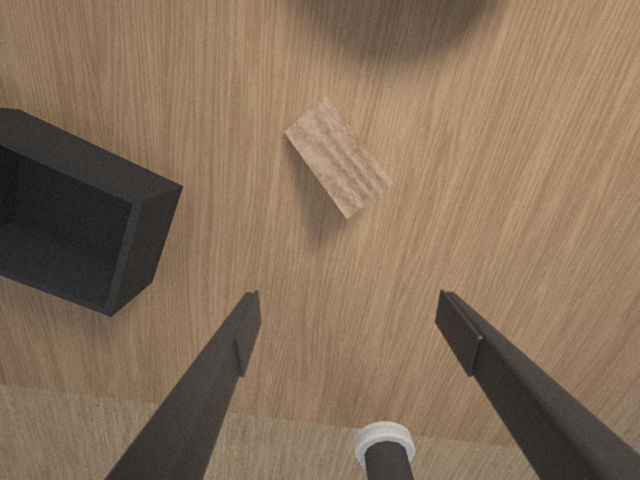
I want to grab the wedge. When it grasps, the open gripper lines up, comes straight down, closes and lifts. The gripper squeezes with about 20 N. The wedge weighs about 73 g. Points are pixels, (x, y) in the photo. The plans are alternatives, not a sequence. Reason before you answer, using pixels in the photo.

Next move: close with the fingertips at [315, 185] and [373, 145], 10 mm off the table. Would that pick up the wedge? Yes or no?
Way in: clear.
The fingers overlap it by 24 mm from their tips.
Width at the pads: 51 mm
Once gripped, the pads press on it head-on.
Weight: about 73 g
Center of mass: [344, 168], 1 mm horizontally from the middle of where it's gripped
The pads can hold that.
Answer: Yes

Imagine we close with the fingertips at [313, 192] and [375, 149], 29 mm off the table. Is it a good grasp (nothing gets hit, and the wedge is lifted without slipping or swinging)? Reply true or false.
Way in: clear.
The fingers overlap it by 6 mm from their tips.
Width at the pads: 51 mm
Once gripped, the pads press on it about 5° from head-on.
Weight: about 73 g
Center of mass: [344, 168], 2 mm horizontally from the middle of where it's gripped
The pads can hold that.
Answer: true

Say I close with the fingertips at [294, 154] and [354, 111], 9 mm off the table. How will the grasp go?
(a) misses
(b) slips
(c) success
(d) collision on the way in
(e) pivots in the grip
Way in: clear.
The fingers overlap it by 9 mm from their tips.
Width at the pads: 50 mm
Once gripped, the pads press on it head-on.
Weight: about 73 g
Center of mass: [344, 168], 37 mm horizontally from the middle of where it's gripped
The pads can hold that.
Answer: c
